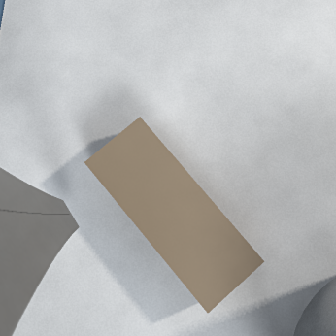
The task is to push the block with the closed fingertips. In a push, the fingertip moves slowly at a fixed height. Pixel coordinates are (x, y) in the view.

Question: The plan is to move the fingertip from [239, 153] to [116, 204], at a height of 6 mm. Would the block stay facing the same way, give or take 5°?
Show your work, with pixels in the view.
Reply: In the view, it goes mostly left.
The center of mass is at [172, 210].
The push's line passes above the center of mass.
Pushing left, above the center of mass, turns it counterclockwise.
Answer: No.
